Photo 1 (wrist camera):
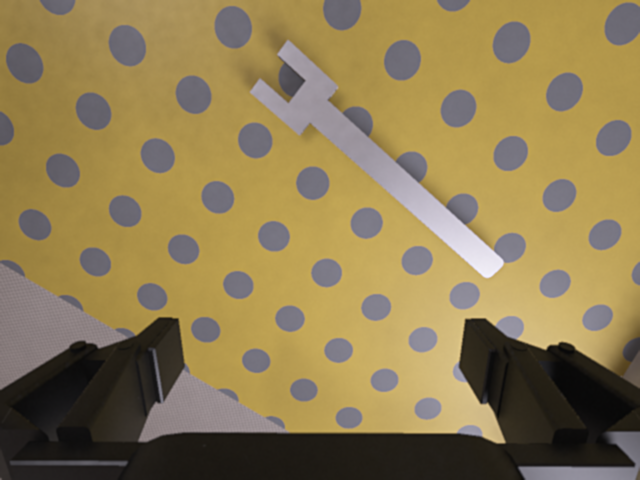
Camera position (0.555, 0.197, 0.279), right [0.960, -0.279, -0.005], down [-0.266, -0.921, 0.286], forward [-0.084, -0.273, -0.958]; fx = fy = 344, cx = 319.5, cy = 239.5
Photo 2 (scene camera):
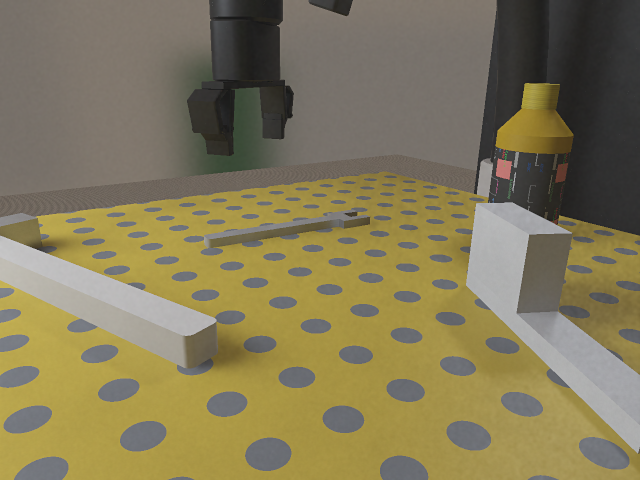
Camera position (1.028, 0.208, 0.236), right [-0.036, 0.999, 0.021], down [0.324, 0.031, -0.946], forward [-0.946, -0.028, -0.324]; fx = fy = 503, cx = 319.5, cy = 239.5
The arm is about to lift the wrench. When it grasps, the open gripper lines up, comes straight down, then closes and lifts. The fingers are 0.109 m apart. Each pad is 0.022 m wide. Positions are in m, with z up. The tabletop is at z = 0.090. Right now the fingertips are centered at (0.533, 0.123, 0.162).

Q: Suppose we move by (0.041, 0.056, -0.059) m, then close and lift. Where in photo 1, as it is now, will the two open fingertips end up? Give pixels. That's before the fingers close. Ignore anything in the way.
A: (260, 161) and (478, 161)

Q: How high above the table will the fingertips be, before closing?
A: 0.013 m

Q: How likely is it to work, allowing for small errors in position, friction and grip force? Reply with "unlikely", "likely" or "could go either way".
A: unlikely

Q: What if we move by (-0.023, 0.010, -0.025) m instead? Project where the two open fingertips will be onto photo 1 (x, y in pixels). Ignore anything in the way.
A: (149, 305) and (386, 305)

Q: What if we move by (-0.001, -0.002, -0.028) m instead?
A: (205, 312) and (437, 313)

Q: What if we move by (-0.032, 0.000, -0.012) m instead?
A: (124, 344) and (376, 345)

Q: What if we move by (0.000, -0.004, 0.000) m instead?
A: (186, 351) and (462, 352)

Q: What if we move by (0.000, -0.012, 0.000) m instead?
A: (193, 366) and (465, 367)

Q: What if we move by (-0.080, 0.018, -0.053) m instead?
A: (71, 293) and (271, 294)
